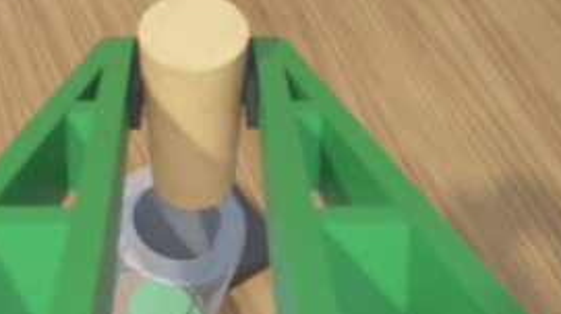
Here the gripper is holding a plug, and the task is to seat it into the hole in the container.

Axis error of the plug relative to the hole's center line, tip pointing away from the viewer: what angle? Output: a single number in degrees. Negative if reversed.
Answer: -1
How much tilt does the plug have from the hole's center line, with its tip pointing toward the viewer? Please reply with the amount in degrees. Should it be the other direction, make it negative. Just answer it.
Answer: 1
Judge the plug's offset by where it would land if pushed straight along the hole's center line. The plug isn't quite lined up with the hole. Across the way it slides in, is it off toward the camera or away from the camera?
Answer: toward
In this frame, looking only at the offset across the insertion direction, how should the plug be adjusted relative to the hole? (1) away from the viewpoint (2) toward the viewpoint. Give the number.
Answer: 1
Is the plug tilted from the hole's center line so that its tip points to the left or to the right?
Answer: right
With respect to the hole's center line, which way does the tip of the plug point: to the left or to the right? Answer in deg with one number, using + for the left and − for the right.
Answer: -12
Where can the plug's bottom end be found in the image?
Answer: [193, 176]
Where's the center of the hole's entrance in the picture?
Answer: [177, 219]
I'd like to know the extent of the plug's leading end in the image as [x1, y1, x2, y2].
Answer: [152, 144, 234, 209]
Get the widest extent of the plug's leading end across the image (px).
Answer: 82
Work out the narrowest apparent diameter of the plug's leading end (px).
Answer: 65
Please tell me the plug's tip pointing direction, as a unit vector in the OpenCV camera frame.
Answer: [0.01, 0.76, 0.65]
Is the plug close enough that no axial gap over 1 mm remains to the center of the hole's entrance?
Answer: no
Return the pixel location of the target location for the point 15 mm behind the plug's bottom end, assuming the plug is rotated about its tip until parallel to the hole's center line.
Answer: [217, 105]
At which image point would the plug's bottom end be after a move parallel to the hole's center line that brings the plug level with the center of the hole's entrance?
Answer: [176, 226]
